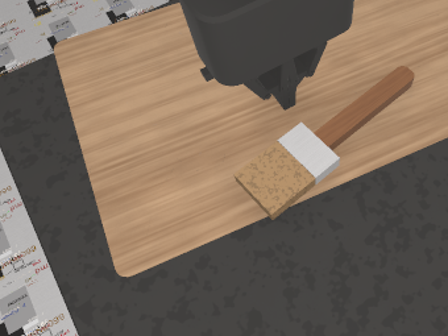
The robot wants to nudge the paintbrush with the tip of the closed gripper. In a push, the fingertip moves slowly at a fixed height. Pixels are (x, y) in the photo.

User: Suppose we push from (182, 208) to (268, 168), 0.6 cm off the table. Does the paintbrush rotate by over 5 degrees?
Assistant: No
